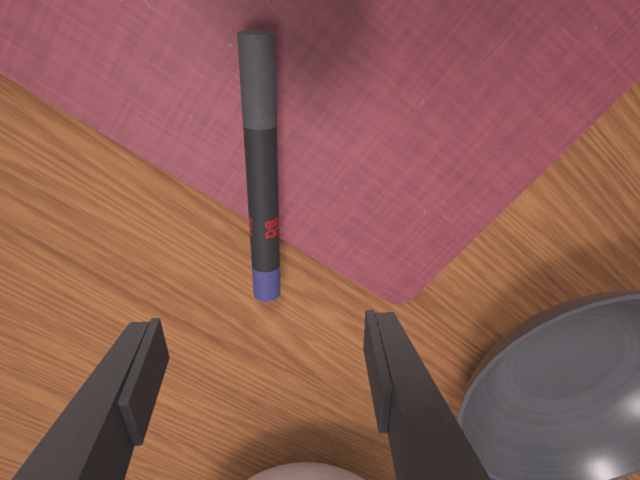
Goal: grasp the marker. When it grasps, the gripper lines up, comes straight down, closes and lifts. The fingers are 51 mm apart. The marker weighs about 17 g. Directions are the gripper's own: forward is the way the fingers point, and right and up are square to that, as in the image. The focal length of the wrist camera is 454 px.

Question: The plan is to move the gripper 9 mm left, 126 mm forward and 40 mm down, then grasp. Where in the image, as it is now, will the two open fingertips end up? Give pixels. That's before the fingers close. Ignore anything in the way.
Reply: (218, 230) and (313, 227)

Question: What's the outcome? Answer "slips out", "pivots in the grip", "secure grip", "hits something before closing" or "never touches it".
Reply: secure grip
